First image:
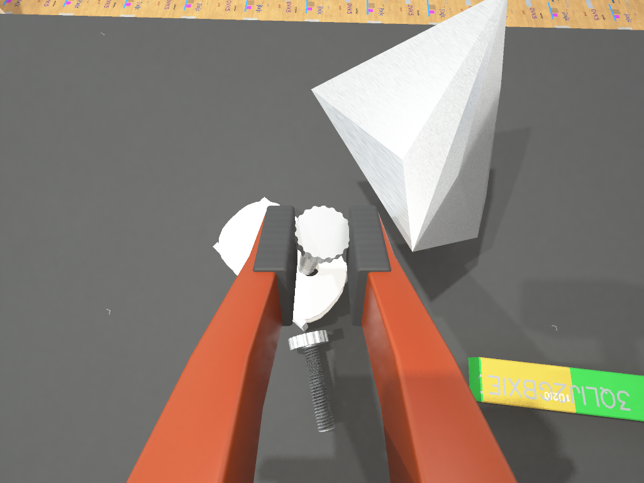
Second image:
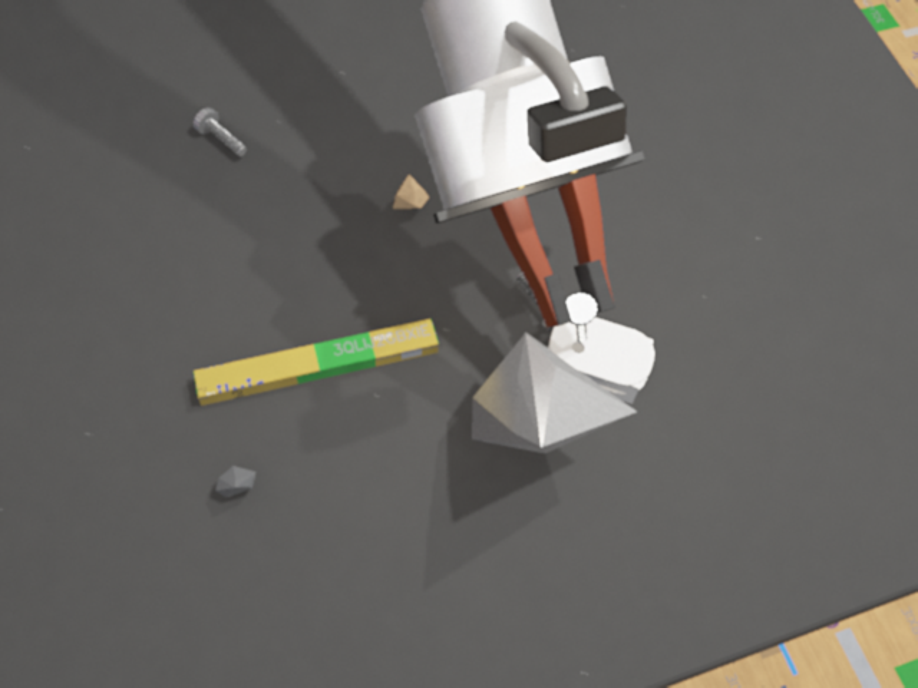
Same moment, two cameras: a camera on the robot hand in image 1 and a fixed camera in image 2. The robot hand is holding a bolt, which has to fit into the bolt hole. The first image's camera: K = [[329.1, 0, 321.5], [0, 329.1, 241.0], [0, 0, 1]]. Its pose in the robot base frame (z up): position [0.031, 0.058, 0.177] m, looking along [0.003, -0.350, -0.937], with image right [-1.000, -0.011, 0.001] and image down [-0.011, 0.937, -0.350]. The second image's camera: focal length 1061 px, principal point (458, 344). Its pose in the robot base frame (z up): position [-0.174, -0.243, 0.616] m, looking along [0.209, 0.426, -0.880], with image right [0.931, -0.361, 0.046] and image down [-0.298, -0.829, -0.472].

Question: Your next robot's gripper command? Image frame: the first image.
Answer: Swing the bolt's top 11° to the left, pivoting on its tip. Shift the bolt 2.0 mm to the right and 1.9 mm further from the camera. Then slide it straight in.
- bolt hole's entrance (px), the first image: (310, 267)
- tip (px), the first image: (305, 266)
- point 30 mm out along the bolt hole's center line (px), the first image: (307, 246)
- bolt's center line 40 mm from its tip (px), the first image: (322, 233)
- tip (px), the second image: (581, 337)
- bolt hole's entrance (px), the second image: (578, 347)
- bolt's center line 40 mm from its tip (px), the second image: (580, 309)
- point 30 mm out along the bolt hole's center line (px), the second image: (585, 324)
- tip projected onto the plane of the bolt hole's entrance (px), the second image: (579, 344)
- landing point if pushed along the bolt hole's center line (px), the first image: (306, 271)

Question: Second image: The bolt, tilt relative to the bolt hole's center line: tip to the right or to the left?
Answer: right

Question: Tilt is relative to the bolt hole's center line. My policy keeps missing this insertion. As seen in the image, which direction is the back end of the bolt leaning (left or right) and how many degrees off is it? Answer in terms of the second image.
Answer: Left, 8 degrees

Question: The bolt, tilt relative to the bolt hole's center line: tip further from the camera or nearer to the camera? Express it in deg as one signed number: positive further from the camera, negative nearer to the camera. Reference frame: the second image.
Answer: 7

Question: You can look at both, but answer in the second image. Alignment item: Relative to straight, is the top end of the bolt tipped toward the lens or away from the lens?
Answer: The top end is tipped 7° toward the lens.
